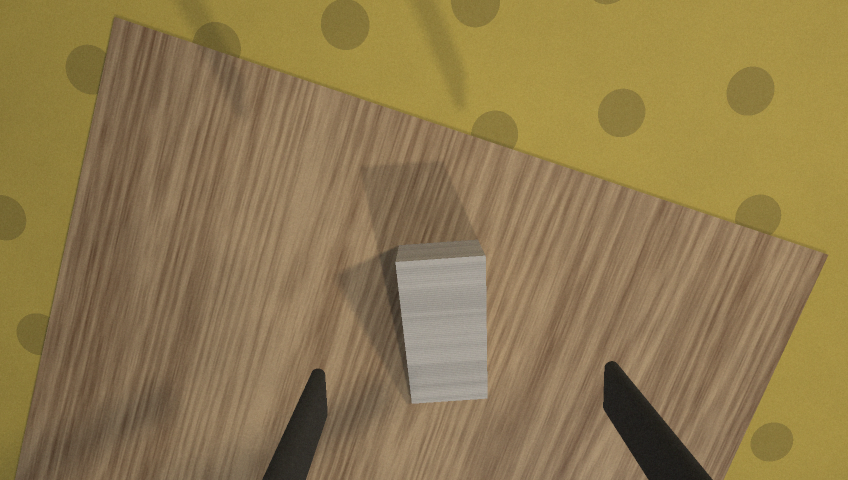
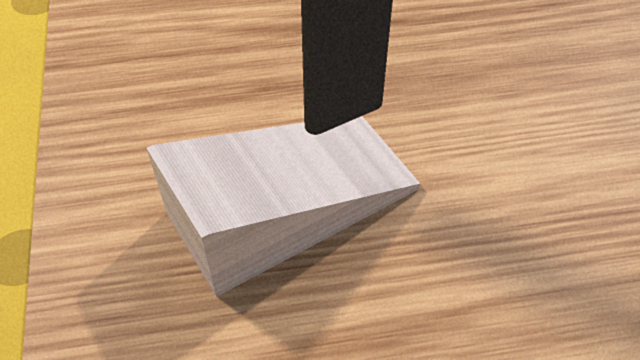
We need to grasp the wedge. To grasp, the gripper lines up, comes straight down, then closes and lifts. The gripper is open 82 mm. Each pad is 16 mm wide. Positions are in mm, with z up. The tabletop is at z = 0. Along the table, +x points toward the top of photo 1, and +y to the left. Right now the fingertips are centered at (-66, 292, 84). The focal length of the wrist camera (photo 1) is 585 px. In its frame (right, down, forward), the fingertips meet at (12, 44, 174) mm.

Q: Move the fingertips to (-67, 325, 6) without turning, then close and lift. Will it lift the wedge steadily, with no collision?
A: No.

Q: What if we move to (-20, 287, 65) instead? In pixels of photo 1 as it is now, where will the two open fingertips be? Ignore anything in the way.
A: (348, 228) and (609, 221)

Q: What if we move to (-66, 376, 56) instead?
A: (96, 357) and (334, 351)
